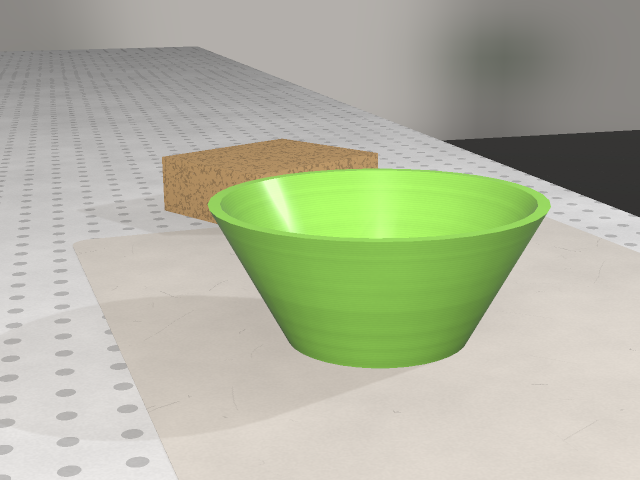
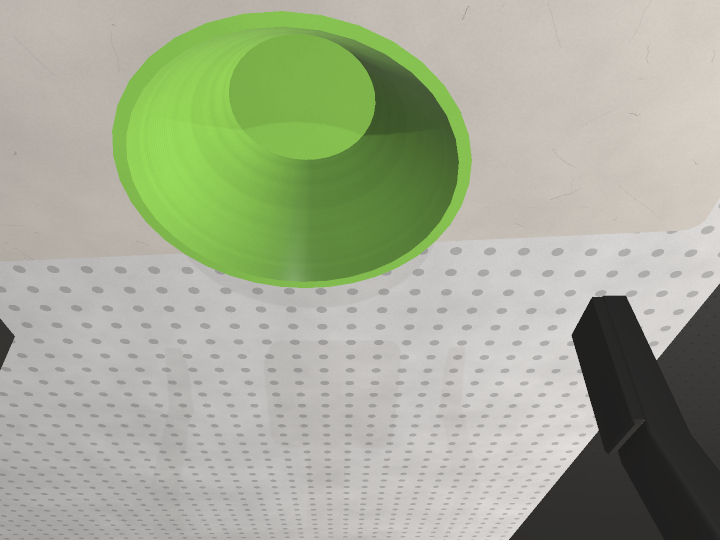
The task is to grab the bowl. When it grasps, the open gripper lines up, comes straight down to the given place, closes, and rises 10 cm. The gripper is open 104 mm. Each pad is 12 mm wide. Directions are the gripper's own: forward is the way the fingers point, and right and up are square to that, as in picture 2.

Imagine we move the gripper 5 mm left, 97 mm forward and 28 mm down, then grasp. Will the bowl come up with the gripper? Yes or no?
Yes
